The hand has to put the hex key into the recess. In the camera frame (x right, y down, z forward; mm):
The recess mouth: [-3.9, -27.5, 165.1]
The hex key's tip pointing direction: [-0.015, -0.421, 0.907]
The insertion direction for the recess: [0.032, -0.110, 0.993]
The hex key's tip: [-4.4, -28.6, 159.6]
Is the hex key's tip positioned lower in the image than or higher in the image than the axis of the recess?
higher
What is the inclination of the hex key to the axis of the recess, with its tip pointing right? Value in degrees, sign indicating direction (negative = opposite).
-2.6
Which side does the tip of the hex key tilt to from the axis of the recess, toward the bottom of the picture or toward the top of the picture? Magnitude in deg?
up, 18.6°
